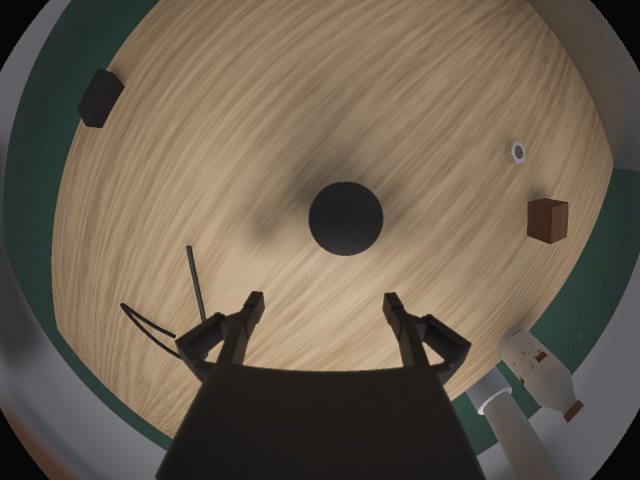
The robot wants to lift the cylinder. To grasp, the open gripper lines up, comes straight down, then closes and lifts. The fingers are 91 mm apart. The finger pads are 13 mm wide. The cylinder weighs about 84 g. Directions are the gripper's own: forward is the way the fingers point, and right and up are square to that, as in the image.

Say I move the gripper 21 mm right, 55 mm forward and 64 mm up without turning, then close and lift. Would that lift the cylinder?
Yes
